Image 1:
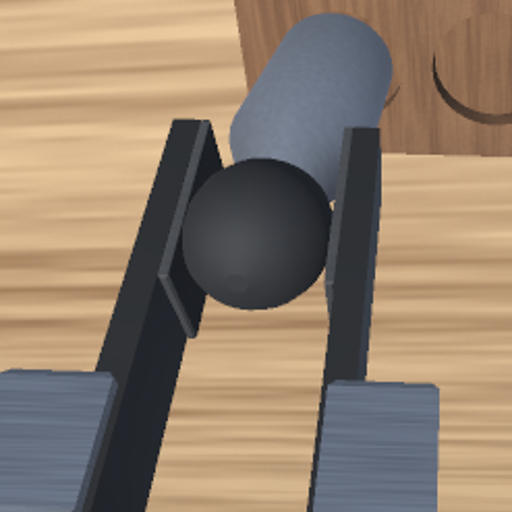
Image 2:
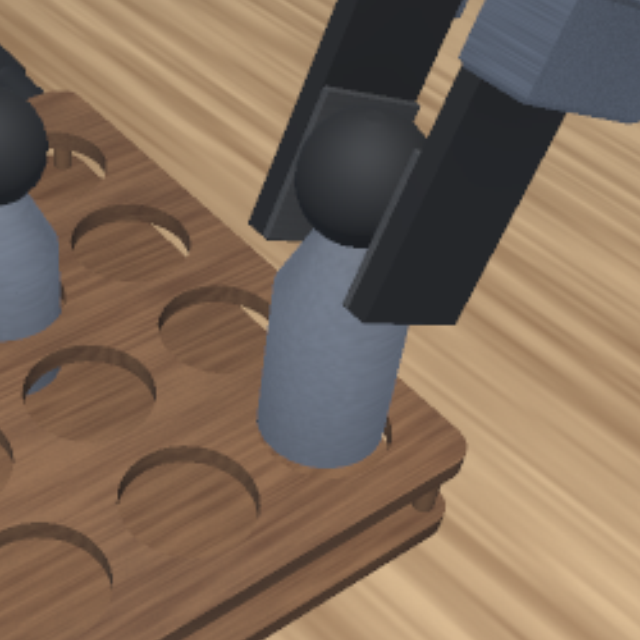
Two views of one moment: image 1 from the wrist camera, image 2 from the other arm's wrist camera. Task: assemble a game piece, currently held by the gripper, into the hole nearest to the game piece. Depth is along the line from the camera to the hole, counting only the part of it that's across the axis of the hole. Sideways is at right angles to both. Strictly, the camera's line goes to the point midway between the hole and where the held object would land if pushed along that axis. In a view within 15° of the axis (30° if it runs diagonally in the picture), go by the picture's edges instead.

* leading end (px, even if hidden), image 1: [335, 65]
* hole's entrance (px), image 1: [341, 68]
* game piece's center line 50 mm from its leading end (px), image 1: [275, 197]
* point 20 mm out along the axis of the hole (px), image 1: [319, 111]
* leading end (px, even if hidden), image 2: [319, 422]
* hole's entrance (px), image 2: [324, 426]
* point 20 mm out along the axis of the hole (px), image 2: [339, 357]
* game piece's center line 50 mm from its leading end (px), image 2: [356, 222]
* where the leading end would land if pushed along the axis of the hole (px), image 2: [317, 431]
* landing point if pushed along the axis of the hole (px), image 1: [338, 59]

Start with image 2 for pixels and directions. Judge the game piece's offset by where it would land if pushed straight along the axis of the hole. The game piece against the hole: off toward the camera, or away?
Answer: toward the camera

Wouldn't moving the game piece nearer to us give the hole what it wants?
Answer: No

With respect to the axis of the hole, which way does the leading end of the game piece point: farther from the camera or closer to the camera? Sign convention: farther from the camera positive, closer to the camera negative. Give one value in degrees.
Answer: -1

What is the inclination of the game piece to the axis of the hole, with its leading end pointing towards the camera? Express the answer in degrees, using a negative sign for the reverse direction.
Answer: 1

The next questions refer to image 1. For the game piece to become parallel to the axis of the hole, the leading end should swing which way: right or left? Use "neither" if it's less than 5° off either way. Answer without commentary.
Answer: neither

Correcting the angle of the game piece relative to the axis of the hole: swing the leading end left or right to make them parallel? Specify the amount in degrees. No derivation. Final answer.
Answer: right, 1°
